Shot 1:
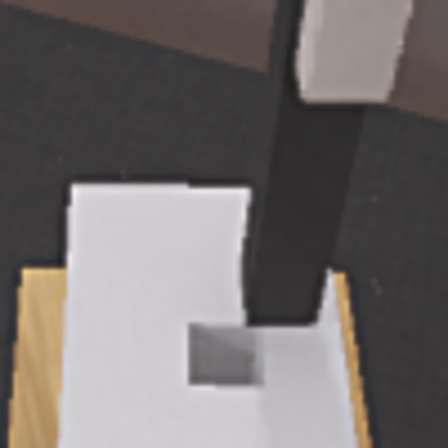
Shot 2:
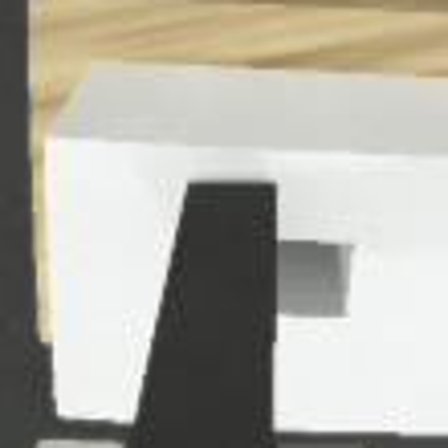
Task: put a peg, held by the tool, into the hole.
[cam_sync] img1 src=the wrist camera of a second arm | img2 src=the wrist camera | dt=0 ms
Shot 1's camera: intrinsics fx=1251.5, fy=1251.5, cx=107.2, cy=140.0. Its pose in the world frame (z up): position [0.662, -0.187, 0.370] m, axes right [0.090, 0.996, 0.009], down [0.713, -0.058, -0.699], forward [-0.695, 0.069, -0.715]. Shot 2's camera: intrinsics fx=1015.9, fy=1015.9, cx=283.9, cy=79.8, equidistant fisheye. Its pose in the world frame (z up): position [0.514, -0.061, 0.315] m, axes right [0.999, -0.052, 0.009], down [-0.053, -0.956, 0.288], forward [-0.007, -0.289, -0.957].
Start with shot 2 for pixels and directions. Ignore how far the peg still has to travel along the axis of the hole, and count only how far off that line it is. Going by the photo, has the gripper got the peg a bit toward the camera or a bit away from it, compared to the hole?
A bit toward the camera, 12.2 mm.
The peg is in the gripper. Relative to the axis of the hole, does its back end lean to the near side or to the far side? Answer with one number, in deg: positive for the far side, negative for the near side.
0
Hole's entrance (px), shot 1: x=225, y=354
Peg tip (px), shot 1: x=277, y=296
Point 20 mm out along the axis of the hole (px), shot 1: x=233, y=295
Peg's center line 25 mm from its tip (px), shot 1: x=291, y=219
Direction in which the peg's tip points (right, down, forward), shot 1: [-0.01, 0.70, 0.71]
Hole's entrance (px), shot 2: x=307, y=279
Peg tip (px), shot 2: x=232, y=222
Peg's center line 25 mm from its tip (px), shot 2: x=224, y=291
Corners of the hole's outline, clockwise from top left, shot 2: x=265, y=238, x=353, y=242, x=347, y=318, x=261, y=315
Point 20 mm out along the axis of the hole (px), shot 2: x=310, y=337
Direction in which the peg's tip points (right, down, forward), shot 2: [0.00, -0.28, 0.96]
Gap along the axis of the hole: 2.0 mm
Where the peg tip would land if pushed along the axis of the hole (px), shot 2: x=232, y=217
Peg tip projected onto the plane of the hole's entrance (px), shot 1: x=276, y=302
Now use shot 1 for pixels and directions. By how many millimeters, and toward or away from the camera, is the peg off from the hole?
15.6 mm away from the camera.
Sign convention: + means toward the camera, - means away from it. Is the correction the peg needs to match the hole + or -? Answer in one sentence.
The correction is +.
